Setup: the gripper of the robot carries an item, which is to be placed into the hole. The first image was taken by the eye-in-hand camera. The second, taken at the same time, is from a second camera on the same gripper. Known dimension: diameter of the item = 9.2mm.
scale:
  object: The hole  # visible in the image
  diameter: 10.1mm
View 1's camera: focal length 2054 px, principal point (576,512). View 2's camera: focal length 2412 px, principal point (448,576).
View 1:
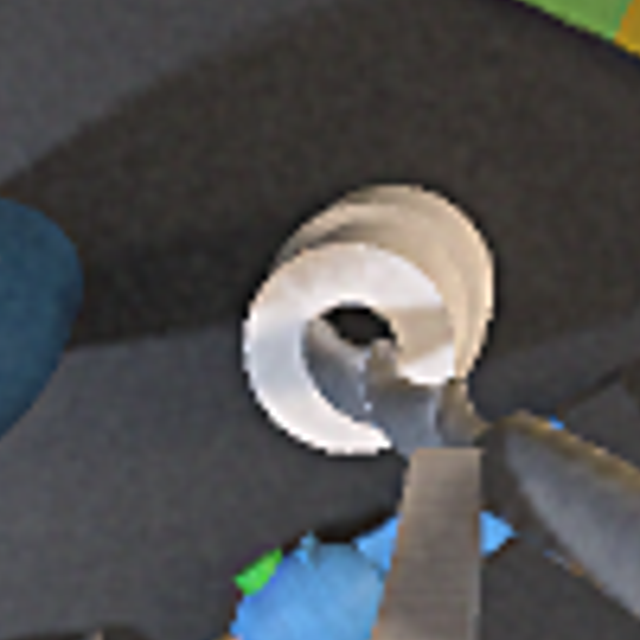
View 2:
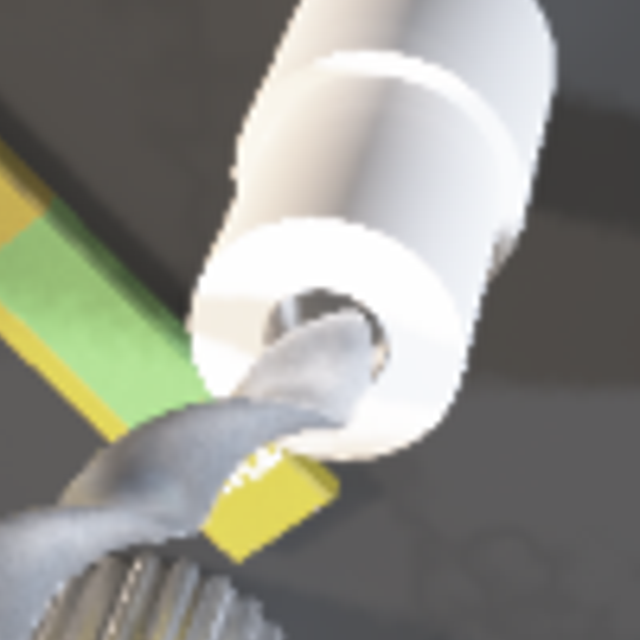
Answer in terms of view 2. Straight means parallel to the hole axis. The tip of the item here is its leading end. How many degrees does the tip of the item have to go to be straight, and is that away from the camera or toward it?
3°, toward the camera
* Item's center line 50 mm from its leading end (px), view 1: (475,442)
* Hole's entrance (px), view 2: (326,343)
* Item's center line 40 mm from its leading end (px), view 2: (75,538)
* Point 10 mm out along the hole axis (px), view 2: (304,406)
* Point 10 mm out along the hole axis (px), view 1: (340,363)
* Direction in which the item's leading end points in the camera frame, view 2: [0.46, -0.39, 0.80]

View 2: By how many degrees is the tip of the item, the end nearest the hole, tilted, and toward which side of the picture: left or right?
22° to the right

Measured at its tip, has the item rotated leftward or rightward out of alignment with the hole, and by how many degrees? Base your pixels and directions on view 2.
Rightward, 22°

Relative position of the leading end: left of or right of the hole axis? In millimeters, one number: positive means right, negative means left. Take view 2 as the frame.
+2.5
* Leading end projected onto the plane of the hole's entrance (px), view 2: (354,352)
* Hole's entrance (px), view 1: (350,349)
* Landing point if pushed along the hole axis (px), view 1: (328,352)
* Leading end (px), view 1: (327,353)
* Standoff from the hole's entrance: 1.1 mm
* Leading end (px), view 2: (351,359)

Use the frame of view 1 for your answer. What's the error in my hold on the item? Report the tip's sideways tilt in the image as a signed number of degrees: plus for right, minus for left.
-22°

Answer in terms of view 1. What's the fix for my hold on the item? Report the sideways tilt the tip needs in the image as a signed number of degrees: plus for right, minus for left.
22°
